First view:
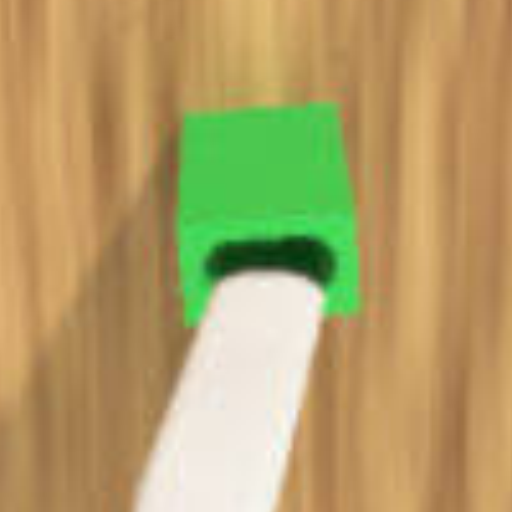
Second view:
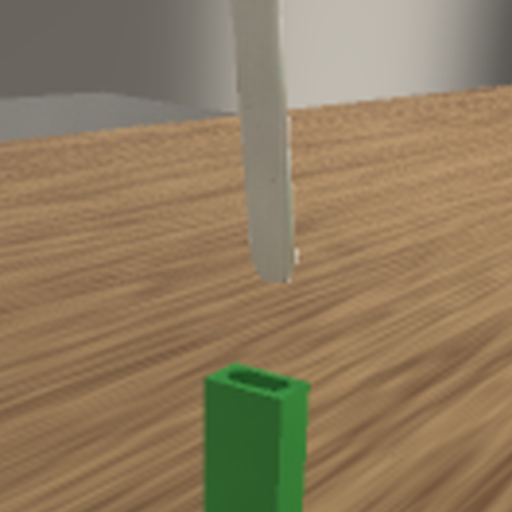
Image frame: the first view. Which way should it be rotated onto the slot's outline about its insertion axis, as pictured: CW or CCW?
CCW
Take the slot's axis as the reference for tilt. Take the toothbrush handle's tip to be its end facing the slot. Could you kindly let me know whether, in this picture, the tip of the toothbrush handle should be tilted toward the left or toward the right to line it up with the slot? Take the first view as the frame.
The tip should be tilted toward the left.
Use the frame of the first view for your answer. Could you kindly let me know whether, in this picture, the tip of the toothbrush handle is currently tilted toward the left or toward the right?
The tip is tilted toward the right.
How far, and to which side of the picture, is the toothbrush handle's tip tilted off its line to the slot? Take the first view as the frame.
6.9° to the right
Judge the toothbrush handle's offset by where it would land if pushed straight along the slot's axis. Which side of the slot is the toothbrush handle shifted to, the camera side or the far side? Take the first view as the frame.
The camera side, 5 mm.
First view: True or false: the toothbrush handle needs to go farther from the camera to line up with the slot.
True
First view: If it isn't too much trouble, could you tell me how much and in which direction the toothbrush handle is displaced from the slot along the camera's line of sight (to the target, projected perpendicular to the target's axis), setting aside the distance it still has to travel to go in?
5 mm toward the camera
